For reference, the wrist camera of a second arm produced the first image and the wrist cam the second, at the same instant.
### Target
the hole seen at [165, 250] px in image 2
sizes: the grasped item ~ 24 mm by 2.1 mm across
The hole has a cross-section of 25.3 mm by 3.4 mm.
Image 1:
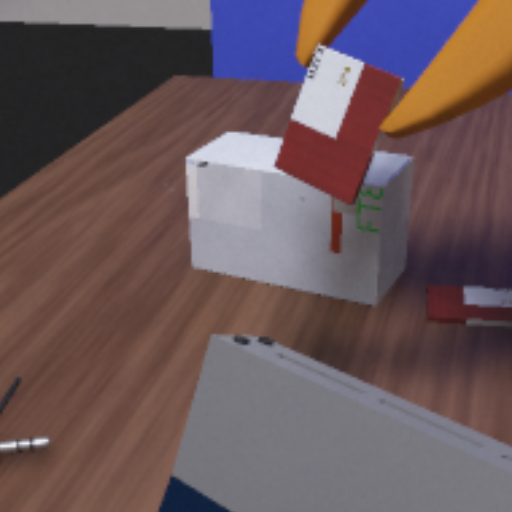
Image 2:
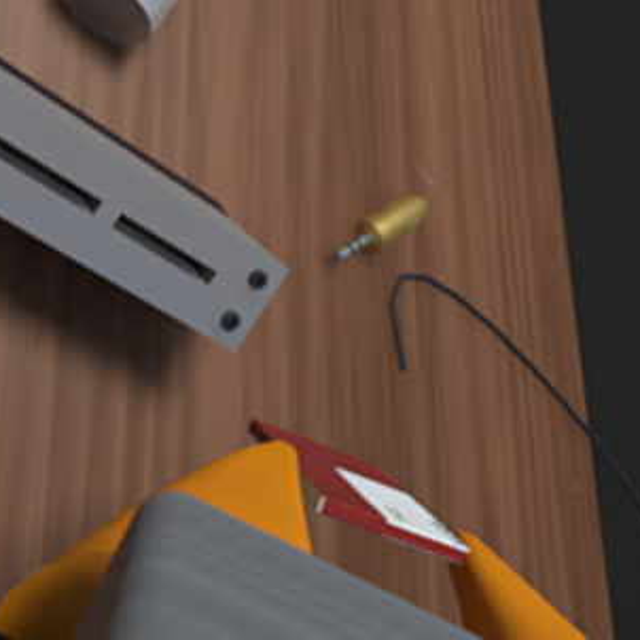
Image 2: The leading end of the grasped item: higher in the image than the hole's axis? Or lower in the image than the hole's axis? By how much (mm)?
22 mm lower
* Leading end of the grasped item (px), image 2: (310,447)
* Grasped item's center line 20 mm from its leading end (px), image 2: (359,495)
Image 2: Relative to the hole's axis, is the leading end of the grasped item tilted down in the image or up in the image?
Down
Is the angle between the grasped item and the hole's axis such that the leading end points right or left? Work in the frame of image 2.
Right
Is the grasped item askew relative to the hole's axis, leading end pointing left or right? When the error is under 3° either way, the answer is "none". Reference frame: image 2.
Right
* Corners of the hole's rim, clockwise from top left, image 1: (275,354), (283,354), (368,392), (360,393)
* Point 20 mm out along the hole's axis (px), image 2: (196,287)
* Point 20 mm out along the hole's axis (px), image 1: (345,292)
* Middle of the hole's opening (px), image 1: (320,373)
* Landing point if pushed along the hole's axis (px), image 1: (267,340)
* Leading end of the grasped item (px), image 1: (312,185)
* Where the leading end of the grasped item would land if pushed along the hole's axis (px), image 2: (227,342)
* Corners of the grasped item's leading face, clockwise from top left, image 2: (252,417), (372,463), (367,475), (246,429)
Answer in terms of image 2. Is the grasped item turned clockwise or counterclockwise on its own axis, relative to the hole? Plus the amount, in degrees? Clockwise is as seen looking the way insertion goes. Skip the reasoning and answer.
8° counterclockwise
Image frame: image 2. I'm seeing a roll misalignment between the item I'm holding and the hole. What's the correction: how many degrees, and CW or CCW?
8° CW
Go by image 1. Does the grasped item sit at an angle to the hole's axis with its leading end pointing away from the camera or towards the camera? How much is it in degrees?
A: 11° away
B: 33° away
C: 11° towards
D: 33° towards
A
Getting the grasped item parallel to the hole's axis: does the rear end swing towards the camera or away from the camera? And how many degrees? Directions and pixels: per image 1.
11° away
